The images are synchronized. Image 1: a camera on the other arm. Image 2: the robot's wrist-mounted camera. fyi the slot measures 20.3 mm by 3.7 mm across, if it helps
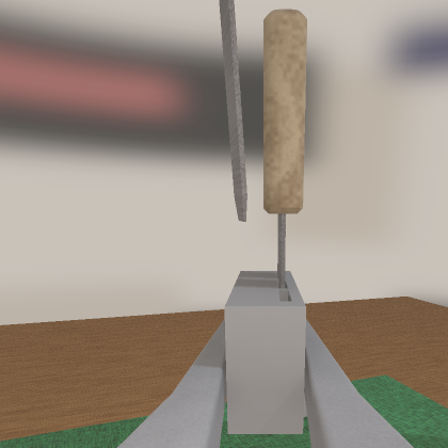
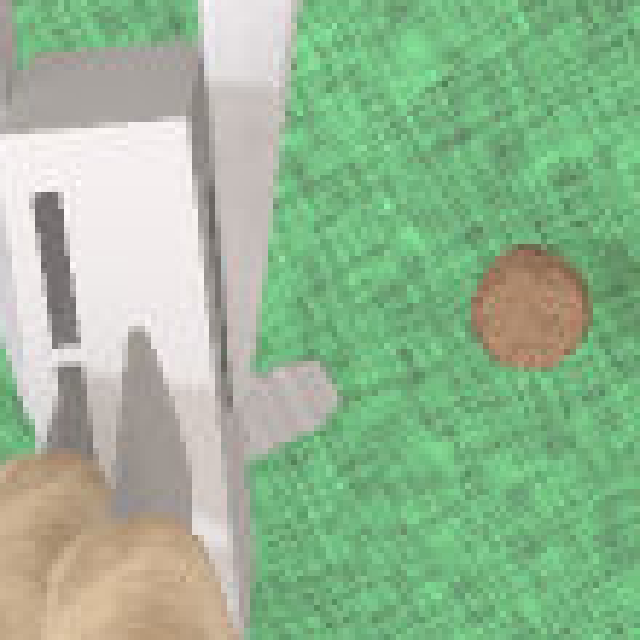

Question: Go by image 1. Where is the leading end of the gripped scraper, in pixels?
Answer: x=242, y=221
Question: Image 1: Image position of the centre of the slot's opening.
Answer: x=284, y=295
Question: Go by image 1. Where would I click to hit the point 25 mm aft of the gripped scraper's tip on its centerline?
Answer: x=236, y=140
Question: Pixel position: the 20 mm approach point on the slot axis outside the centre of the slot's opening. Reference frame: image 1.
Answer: x=285, y=234
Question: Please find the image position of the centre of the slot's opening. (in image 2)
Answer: x=56, y=271
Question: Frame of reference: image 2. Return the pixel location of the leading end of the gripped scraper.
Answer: x=161, y=378
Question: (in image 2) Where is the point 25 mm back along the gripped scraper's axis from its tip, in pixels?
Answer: x=157, y=453
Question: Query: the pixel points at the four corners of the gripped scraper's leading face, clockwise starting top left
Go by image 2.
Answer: x=142, y=335, x=148, y=333, x=179, y=421, x=173, y=423
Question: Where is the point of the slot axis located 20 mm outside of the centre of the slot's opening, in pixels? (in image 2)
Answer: x=37, y=326
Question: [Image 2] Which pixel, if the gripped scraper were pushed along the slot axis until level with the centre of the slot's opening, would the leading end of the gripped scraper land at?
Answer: x=174, y=308
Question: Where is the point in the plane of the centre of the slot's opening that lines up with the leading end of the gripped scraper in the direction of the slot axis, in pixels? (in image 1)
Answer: x=243, y=291
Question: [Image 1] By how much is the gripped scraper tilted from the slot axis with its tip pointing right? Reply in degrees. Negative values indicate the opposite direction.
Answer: 3
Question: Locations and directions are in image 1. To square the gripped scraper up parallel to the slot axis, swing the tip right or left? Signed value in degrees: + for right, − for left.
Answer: -3
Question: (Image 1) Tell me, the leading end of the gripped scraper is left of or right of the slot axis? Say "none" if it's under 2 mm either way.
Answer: Left
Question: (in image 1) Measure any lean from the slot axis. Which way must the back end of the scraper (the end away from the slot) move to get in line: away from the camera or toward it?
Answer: Away from the camera
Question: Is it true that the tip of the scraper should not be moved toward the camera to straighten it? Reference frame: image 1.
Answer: No
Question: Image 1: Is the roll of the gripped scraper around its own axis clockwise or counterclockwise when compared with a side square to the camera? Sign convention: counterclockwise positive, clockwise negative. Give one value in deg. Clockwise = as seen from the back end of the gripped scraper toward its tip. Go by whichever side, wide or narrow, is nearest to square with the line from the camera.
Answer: 9
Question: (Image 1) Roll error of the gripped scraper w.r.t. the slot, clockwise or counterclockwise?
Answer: Counterclockwise
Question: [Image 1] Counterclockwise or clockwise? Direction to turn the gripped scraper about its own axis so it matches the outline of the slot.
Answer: Clockwise
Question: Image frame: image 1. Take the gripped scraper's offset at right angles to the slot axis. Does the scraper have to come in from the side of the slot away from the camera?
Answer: Yes
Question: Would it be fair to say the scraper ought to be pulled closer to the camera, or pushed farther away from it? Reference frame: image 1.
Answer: pulled
